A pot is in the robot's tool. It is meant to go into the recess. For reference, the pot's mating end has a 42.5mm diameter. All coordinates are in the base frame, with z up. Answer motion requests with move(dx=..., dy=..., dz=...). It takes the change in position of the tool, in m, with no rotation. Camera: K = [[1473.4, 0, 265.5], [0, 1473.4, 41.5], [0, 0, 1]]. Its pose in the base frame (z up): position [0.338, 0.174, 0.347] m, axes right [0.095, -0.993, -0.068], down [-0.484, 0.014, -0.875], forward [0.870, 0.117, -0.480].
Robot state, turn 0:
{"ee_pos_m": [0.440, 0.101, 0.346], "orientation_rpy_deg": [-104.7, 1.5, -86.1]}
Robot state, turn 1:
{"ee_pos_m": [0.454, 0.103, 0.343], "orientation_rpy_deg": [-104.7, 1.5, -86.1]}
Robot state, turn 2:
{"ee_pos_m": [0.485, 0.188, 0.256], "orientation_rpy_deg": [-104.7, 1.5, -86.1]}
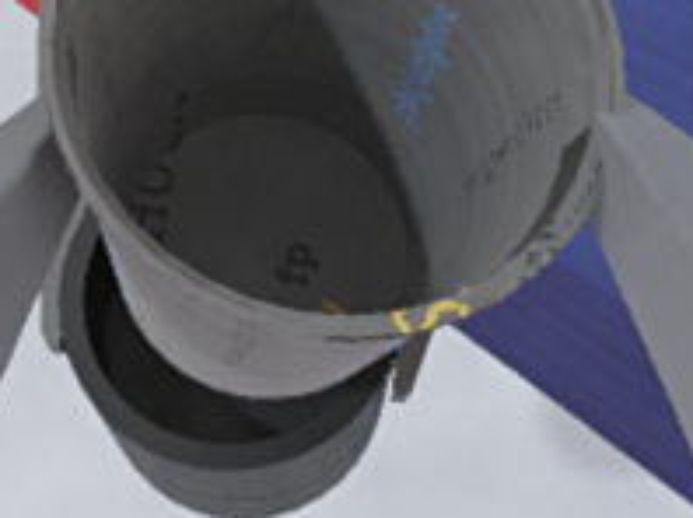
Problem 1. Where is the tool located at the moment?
[0.485, 0.188, 0.256]
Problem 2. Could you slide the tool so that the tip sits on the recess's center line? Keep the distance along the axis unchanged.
move(dx=-0.003, dy=0.005, dz=-0.002)
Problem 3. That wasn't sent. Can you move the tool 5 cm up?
move(dx=0.000, dy=0.000, dz=0.050)
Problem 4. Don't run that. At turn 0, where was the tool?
[0.440, 0.101, 0.346]
